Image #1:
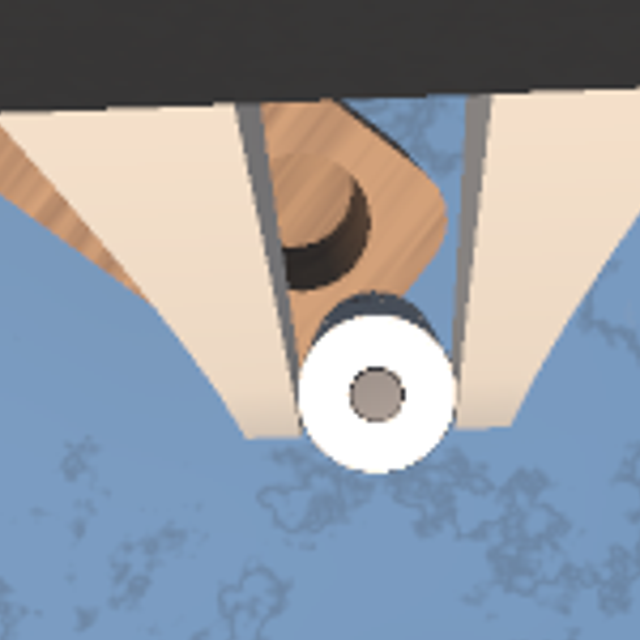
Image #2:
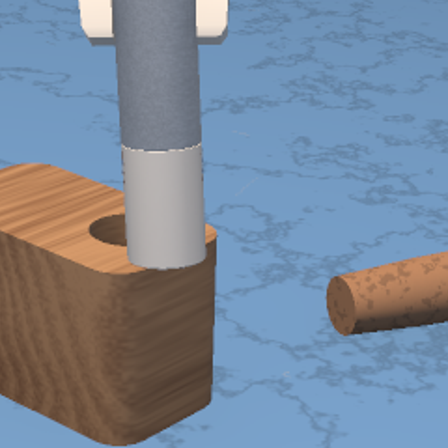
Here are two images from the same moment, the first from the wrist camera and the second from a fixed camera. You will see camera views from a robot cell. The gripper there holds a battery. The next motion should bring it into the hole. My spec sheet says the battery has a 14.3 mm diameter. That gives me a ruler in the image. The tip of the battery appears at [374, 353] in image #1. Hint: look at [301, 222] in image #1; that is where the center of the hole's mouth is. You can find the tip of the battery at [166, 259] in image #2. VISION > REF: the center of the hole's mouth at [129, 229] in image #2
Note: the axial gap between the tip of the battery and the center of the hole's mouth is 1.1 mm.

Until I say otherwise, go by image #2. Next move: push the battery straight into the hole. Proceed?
Not yet. Swing the battery's rear end 3 degrees right and 8 degrees closer to the camera, pivoting on its tip. Move the battery 6.9 mm left and 15.7 mm farther from the camera. Then slide it straight in.
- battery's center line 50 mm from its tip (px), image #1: [376, 394]
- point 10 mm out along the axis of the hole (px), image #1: [304, 235]
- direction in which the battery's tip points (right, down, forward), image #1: [-0.03, -0.08, 1.00]
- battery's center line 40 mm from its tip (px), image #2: [156, 35]
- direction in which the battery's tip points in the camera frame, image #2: [0.00, 0.93, 0.38]
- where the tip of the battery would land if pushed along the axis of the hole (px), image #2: [166, 264]
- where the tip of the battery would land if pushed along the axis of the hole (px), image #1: [374, 351]

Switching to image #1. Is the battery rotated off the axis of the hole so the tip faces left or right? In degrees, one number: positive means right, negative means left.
4

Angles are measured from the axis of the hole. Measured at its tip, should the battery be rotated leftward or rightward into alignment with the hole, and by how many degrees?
Leftward, 4°
